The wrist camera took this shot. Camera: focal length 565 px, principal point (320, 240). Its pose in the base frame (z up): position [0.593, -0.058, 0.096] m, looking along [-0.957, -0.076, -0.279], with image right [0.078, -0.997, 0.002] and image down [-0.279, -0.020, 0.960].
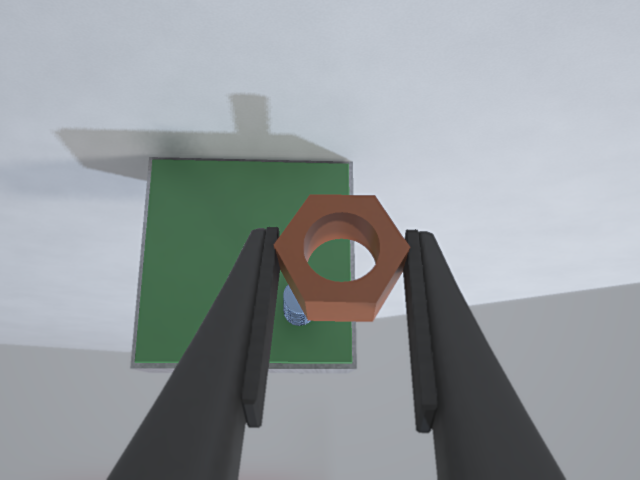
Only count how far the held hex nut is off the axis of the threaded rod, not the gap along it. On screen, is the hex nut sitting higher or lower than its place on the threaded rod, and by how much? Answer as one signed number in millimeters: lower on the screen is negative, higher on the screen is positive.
-10.6 mm
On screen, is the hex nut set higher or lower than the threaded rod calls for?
lower
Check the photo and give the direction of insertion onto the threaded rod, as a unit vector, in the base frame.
[-1.00, -0.02, 0.00]
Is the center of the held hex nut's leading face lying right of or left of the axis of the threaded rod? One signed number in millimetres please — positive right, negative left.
4.9
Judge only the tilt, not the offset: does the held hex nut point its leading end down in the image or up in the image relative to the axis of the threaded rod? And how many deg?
down, 9°
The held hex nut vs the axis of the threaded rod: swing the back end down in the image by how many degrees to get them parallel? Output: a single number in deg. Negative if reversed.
9
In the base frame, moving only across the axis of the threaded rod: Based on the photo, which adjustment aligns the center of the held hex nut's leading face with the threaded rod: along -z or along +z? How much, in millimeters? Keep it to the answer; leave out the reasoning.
-z, 10.6 mm
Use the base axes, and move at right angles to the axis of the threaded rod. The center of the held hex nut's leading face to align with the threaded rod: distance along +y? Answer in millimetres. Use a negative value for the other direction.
4.9
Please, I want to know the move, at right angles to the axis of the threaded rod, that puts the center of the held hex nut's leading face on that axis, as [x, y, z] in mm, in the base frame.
[-0.1, 4.9, -10.6]
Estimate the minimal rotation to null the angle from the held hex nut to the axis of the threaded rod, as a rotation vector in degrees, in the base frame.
[0, -9, -5]
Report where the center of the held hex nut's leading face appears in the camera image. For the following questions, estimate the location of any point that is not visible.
(341, 270)
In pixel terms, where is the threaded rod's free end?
(301, 296)
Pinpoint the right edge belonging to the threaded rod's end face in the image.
(319, 296)
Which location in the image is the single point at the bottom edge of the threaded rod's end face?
(301, 313)
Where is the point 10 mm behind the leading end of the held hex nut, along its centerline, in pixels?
(341, 246)
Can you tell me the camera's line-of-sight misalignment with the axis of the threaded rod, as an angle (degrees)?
11°
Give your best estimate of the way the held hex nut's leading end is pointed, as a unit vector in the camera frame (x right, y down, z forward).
[0.03, 0.43, 0.90]
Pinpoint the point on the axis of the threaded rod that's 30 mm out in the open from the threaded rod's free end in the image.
(304, 275)
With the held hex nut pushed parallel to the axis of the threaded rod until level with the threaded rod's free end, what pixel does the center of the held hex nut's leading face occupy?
(316, 329)
